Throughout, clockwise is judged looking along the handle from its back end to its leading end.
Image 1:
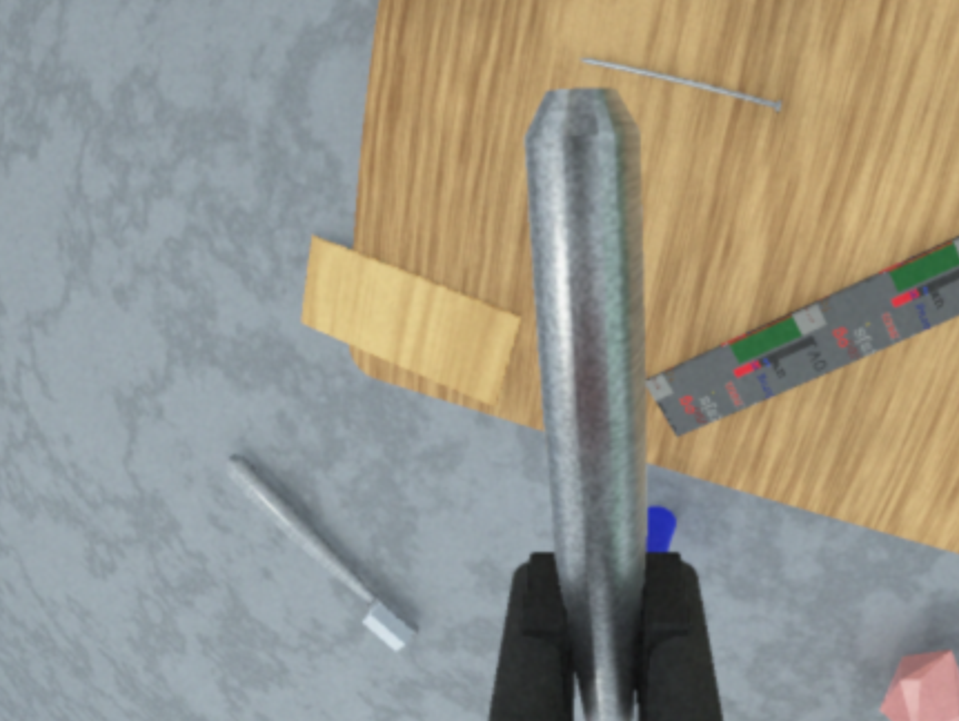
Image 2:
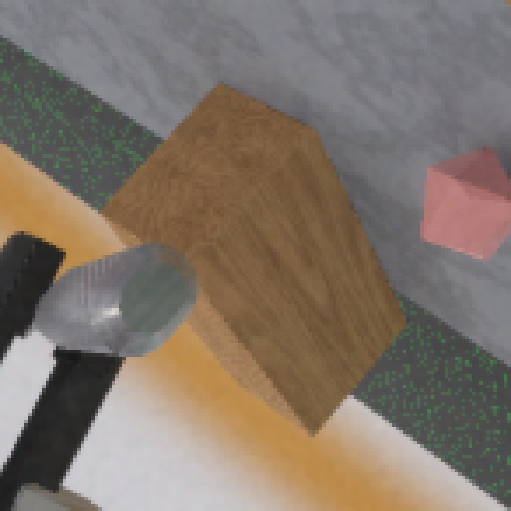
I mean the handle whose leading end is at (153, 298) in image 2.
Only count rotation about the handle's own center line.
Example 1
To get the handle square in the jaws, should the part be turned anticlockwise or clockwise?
clockwise
